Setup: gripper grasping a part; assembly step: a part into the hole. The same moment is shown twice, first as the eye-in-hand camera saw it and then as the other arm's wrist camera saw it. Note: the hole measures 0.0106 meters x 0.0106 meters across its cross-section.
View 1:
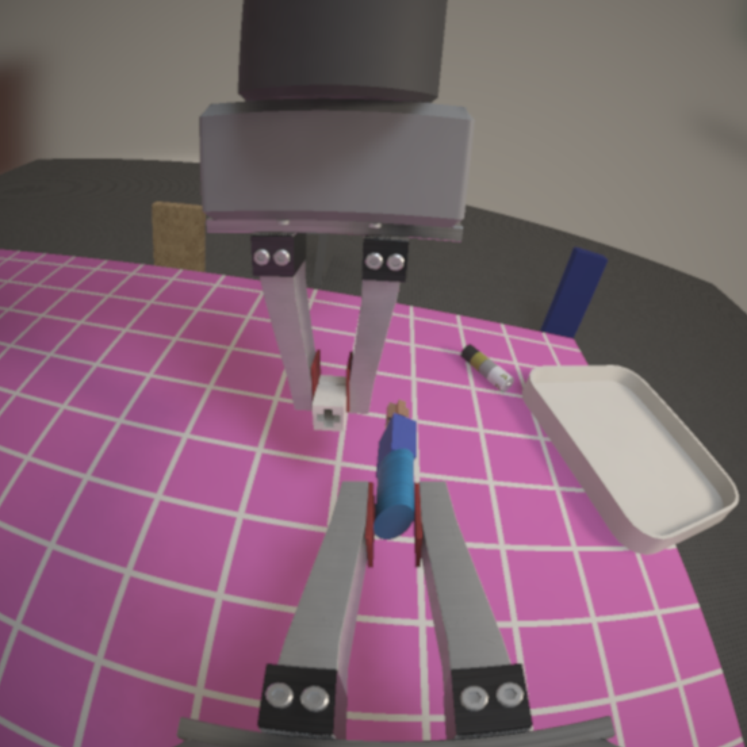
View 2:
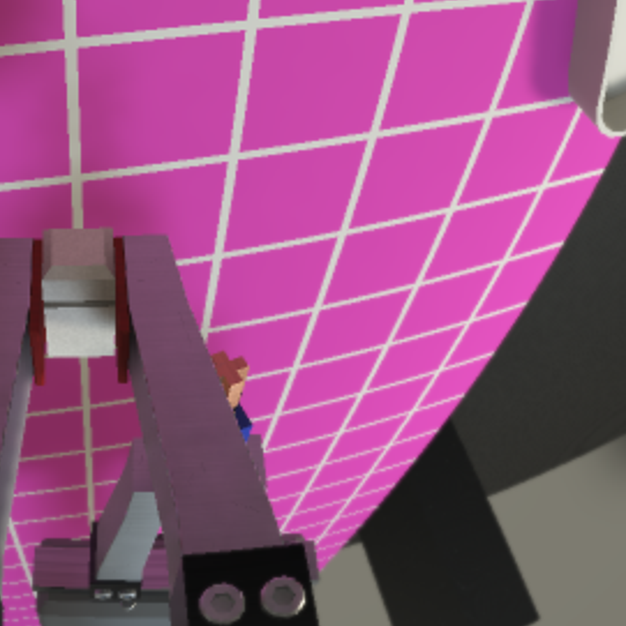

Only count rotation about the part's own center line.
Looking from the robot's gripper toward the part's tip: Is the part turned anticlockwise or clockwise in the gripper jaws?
Clockwise
